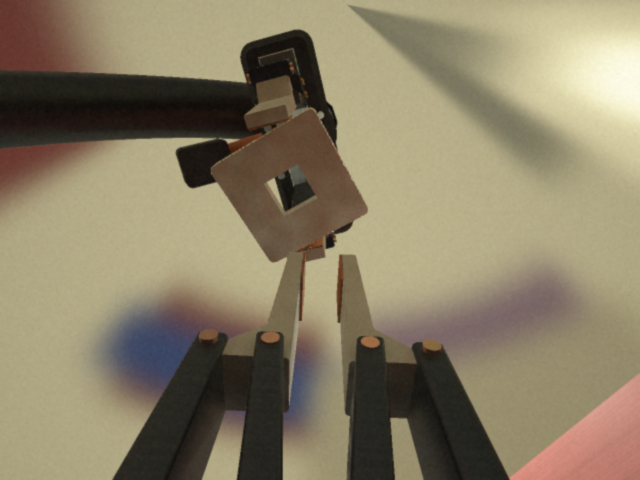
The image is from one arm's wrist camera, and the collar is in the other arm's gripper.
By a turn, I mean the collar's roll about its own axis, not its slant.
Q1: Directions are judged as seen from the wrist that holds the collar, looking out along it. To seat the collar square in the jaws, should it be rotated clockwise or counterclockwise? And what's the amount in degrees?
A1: 16 deg counterclockwise
